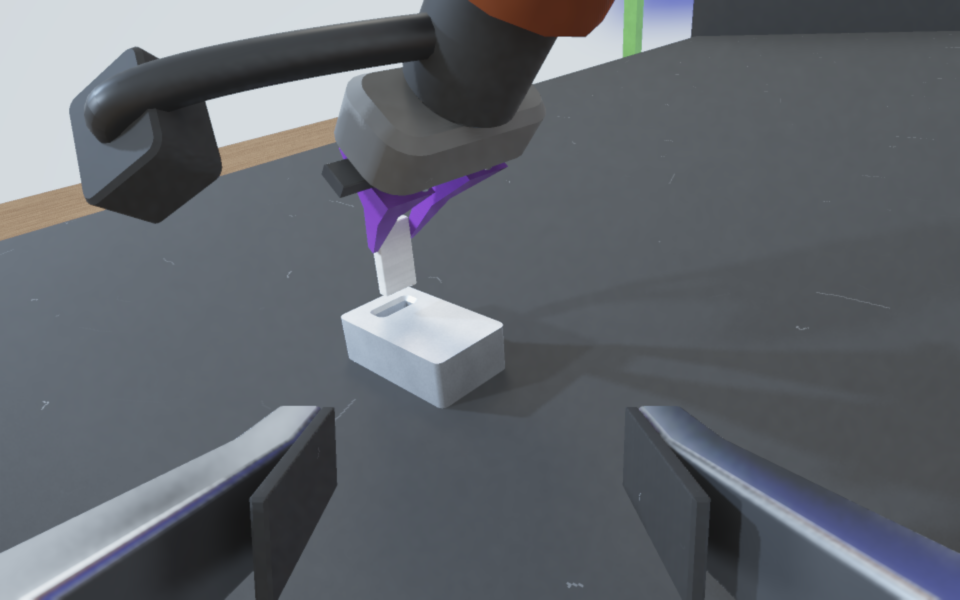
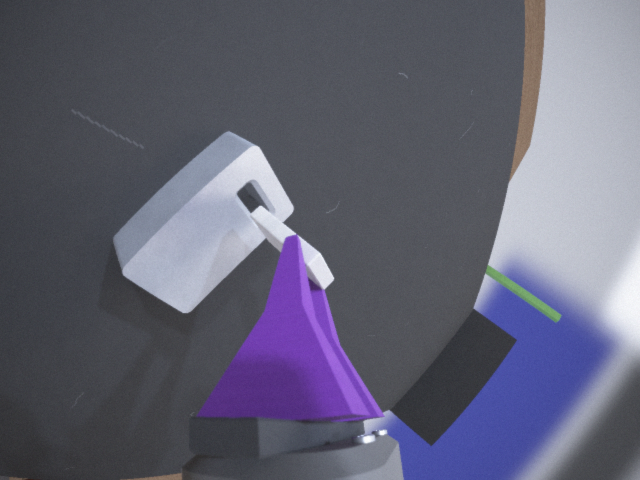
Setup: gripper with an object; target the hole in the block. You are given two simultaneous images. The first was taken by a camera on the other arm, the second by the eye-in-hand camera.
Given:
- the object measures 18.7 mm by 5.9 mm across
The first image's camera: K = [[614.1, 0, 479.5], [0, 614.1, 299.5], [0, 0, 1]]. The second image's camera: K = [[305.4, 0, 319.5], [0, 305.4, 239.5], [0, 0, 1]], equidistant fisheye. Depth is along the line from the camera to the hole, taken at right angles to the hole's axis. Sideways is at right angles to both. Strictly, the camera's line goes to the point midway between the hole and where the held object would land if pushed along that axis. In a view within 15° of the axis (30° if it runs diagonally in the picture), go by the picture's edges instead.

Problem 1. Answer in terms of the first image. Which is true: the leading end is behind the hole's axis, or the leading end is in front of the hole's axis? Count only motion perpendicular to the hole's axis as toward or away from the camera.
in front
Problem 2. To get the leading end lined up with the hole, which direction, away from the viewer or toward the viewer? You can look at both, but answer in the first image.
away
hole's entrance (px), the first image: [394, 306]
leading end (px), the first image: [398, 288]
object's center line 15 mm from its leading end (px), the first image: [394, 260]
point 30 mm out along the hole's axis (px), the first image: [385, 250]
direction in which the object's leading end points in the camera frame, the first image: [0.07, 0.89, 0.45]
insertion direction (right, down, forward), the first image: [0.07, 0.89, 0.45]
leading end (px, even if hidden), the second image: [264, 223]
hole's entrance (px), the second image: [256, 204]
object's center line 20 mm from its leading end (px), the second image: [294, 250]
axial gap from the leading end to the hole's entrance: 10 mm
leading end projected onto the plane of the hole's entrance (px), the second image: [252, 213]
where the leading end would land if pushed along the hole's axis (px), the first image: [401, 306]
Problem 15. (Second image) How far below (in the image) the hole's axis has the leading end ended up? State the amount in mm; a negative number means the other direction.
4
